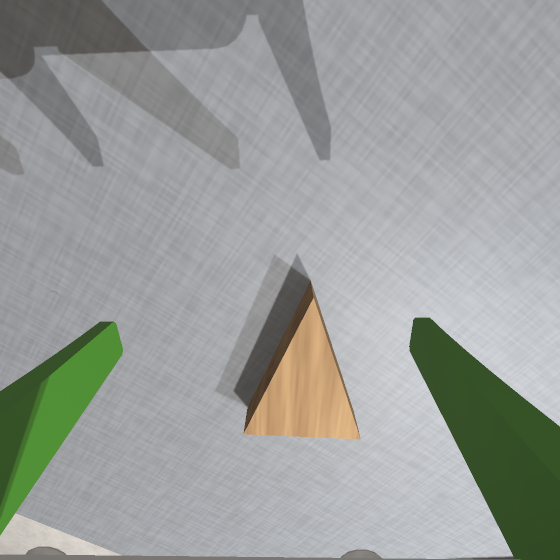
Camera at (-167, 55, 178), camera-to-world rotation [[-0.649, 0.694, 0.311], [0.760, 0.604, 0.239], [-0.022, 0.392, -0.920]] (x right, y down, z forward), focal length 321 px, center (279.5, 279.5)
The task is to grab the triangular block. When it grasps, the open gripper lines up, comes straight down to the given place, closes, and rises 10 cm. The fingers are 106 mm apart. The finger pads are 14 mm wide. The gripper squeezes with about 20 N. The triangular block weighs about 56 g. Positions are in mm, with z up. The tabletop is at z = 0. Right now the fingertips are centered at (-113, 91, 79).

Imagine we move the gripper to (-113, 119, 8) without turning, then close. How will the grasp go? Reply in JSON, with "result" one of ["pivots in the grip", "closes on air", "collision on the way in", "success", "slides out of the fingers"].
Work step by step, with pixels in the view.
Open fingertips: (219, 295) and (401, 293)
Their height above the table: 8 mm
Way in: clear.
The fingers overlap it by 16 mm from their tips.
Width at the pads: 10 mm
Once gripped, the pads press on it about 20° from head-on.
Weight: about 56 g
Center of mass: (304, 383), 61 mm horizontally from the middle of where it's gripped
The pads can hold that.
Answer: {"result": "success"}

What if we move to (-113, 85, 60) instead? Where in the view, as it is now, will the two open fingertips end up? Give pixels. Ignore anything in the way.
(129, 303) and (385, 300)

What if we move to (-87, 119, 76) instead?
(151, 410) and (405, 409)

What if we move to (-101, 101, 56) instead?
(151, 336) and (388, 334)

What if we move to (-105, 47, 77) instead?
(1, 277) and (305, 271)

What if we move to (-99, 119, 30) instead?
(197, 331) and (394, 329)

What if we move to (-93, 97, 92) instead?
(89, 404) and (392, 403)
